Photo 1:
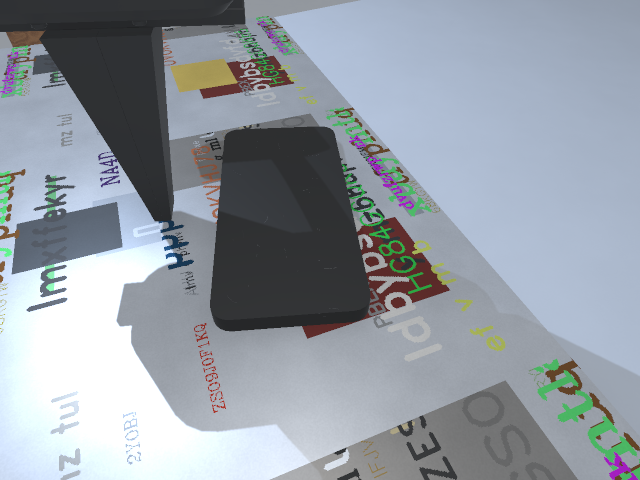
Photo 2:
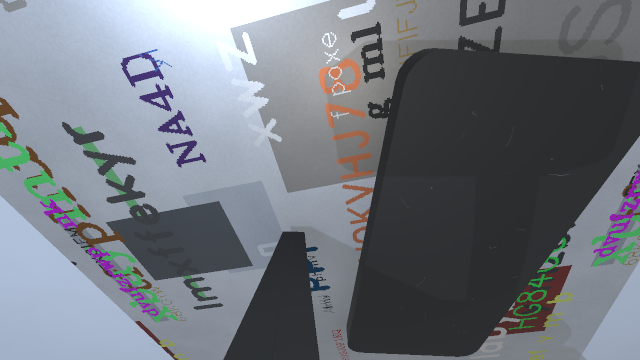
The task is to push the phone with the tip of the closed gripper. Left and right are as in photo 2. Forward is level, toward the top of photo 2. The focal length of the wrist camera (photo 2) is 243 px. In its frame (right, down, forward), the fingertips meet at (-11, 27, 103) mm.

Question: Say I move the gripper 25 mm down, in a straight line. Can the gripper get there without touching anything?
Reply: No

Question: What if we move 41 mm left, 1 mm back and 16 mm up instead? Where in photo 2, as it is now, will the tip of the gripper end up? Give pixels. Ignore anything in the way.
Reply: (181, 276)

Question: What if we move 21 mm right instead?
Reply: (345, 244)

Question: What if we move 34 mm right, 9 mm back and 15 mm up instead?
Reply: (378, 289)
